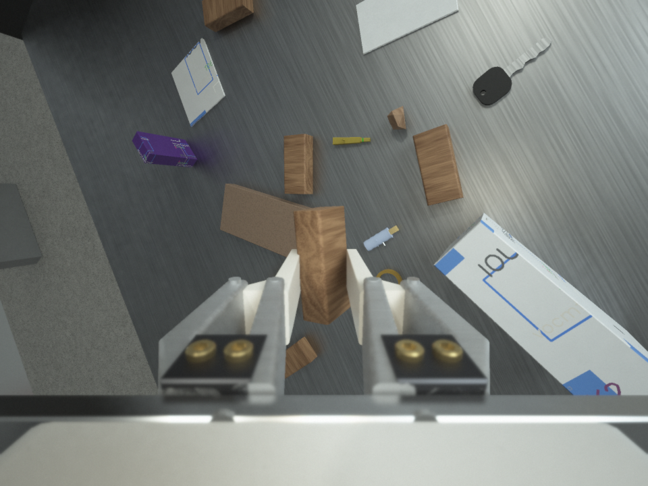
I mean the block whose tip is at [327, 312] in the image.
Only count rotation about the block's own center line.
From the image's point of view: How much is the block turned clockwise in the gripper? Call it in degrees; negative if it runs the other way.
+31
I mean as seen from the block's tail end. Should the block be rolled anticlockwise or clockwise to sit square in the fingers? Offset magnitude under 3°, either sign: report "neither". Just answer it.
anticlockwise
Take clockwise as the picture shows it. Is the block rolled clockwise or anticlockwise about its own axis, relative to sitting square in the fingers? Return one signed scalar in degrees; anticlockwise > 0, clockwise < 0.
-31
